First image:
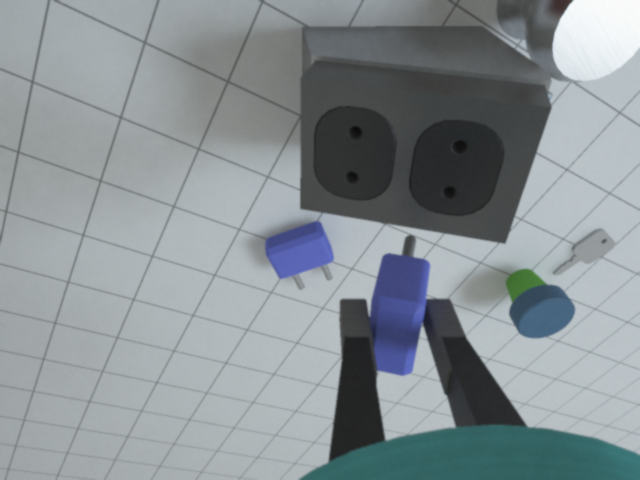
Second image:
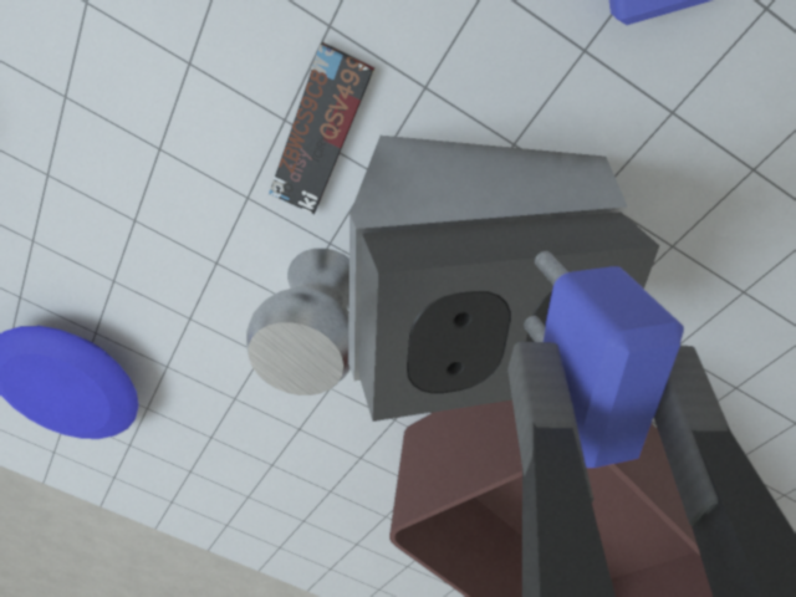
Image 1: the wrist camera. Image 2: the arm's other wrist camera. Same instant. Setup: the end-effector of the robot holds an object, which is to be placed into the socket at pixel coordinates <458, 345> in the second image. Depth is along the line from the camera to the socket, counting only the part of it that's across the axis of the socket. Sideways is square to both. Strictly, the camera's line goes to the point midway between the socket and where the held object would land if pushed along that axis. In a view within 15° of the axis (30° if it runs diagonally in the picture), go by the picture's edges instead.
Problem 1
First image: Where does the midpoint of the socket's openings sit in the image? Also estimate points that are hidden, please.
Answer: [454, 170]

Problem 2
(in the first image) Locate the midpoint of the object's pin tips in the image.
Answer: [407, 258]

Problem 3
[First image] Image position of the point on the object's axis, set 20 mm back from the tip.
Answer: [400, 294]

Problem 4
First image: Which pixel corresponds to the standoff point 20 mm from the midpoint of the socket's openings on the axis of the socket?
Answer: [452, 199]

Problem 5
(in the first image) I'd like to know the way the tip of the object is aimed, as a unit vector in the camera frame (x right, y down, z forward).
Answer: [0.26, -0.62, 0.74]

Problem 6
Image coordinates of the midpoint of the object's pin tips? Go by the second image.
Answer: [536, 291]

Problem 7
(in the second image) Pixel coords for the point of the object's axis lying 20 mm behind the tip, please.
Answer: [576, 339]

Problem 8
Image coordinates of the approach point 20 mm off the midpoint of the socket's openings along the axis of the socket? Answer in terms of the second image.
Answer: [482, 392]

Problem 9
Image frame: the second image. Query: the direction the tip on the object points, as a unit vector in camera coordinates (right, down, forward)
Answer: [-0.25, -0.55, 0.79]

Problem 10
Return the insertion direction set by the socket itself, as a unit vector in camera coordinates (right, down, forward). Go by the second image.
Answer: [-0.25, -0.58, 0.77]

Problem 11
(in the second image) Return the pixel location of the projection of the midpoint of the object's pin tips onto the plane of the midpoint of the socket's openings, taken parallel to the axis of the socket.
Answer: [508, 254]

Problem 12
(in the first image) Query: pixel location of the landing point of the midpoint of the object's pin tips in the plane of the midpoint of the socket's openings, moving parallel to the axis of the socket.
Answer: [412, 232]

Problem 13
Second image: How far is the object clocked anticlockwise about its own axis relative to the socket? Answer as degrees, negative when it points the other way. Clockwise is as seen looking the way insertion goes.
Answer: 1

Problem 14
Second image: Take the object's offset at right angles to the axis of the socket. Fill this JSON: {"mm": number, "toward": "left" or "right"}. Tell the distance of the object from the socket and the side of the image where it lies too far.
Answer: {"mm": 25.5, "toward": "right"}

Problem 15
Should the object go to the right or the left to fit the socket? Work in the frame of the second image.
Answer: It should go to the left.

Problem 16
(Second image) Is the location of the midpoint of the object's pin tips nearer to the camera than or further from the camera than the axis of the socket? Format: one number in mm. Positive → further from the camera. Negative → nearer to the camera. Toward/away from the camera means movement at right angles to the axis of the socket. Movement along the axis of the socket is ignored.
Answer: -20.0

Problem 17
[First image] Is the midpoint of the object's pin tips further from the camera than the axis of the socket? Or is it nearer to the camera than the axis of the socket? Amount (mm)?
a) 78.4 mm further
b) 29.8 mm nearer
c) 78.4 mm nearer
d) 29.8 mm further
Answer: d

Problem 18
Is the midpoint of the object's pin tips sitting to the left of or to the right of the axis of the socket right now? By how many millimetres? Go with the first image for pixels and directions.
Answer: 12.5 mm left

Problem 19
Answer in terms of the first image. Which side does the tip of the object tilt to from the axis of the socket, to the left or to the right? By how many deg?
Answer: 0°

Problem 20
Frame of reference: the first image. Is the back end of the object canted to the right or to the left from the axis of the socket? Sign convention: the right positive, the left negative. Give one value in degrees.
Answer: 0
